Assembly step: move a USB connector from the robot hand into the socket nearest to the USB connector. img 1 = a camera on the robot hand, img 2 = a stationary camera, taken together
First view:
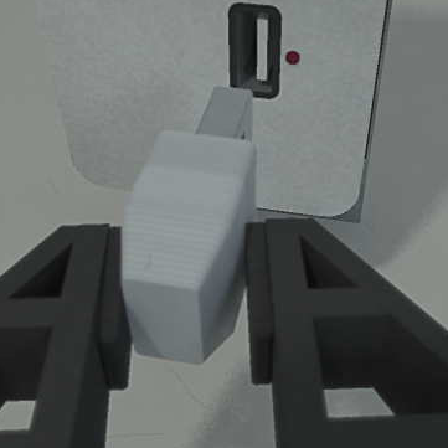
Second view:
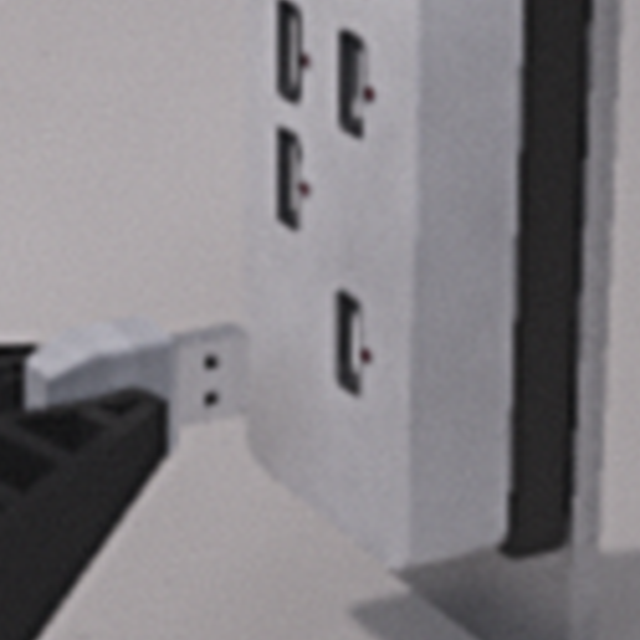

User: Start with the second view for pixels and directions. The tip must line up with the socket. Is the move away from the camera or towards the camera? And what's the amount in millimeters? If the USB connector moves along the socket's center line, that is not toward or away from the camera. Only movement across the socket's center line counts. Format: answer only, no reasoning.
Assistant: away, 0.7 mm
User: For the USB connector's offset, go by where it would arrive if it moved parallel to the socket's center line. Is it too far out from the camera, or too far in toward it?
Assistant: Too far in toward the camera, 0.7 mm.
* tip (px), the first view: [234, 128]
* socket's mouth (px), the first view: [254, 53]
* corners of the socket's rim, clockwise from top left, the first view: [236, 9], [273, 13], [271, 92], [237, 89]
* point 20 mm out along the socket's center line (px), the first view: [223, 141]
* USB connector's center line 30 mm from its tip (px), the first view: [164, 323]
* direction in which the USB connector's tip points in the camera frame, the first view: [0.20, -0.68, 0.70]
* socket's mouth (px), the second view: [348, 342]
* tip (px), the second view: [241, 367]
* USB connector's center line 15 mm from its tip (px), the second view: [141, 387]
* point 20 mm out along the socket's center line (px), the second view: [220, 369]
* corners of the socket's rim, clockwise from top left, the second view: [339, 294], [358, 306], [357, 390], [339, 378]
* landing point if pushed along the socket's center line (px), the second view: [351, 344]
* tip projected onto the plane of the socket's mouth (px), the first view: [259, 52]
